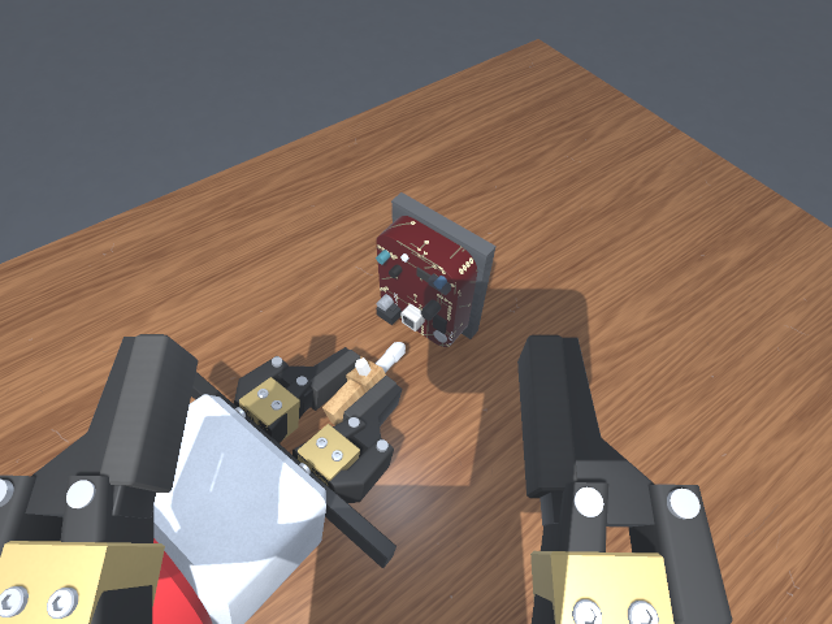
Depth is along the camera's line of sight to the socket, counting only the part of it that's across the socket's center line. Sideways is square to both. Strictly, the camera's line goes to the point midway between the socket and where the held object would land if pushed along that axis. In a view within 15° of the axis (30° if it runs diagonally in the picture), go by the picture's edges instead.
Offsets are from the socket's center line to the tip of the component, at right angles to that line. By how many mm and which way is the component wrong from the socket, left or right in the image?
5.4 mm right

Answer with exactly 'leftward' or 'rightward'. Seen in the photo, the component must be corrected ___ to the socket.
leftward
